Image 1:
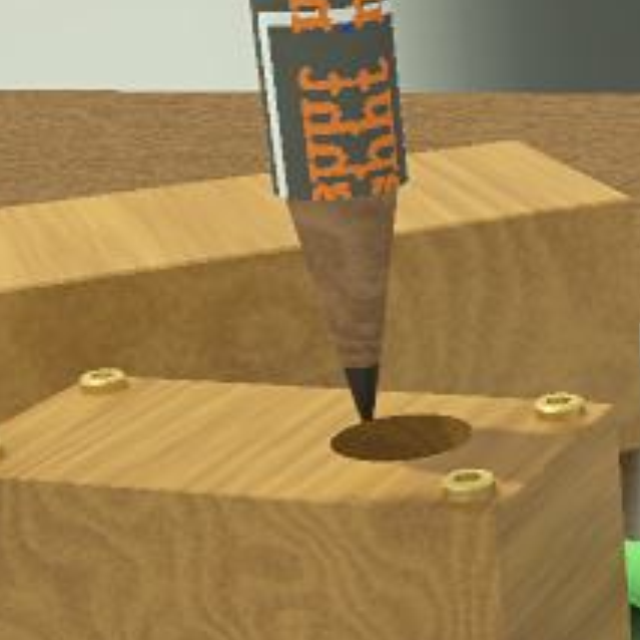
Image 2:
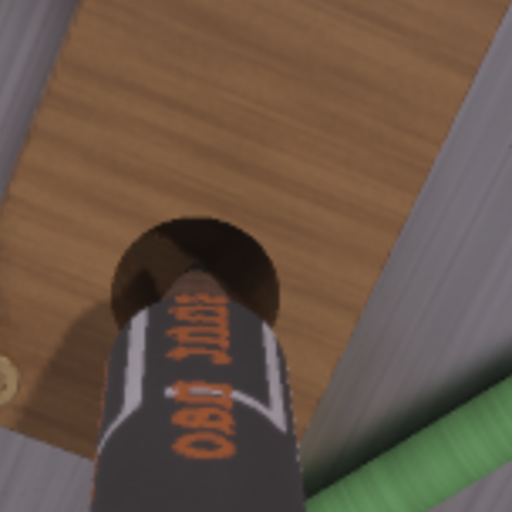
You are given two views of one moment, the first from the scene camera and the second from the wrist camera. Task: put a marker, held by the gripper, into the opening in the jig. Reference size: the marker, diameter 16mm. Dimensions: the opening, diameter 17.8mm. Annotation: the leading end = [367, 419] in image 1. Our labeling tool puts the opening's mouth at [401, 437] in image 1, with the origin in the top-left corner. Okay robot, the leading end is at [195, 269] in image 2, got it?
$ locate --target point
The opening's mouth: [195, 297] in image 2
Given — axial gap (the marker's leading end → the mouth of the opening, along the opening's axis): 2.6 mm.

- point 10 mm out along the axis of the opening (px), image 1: [393, 360]
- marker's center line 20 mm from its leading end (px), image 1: [349, 261]
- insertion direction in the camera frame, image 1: [0.06, 0.93, 0.36]
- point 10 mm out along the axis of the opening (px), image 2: [195, 332]
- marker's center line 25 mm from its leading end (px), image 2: [196, 361]
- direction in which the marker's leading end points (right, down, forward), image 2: [0.00, -0.38, 0.92]
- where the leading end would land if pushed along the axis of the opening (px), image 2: [195, 261]
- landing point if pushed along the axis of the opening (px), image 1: [369, 439]
